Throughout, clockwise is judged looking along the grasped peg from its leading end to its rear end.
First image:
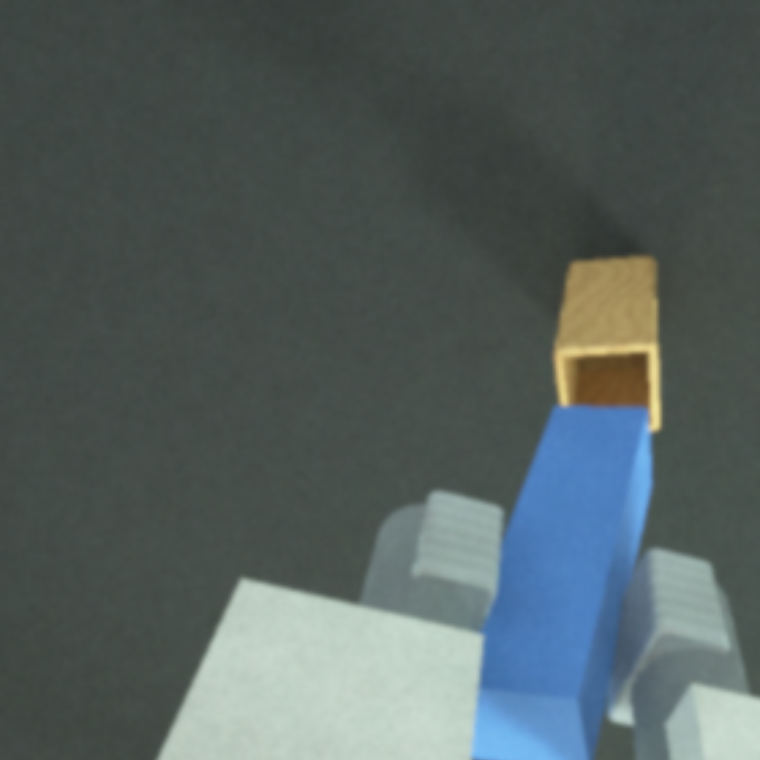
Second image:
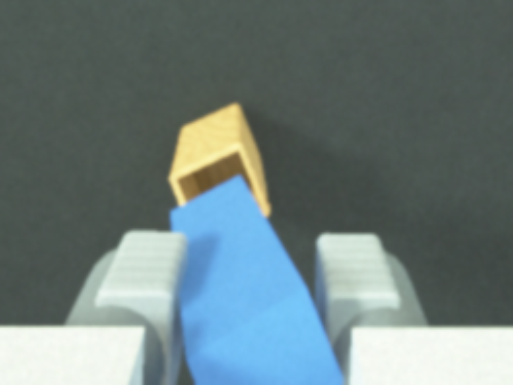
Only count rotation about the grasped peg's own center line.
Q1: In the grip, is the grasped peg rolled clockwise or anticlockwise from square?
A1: clockwise

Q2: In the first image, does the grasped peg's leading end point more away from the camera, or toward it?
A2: away
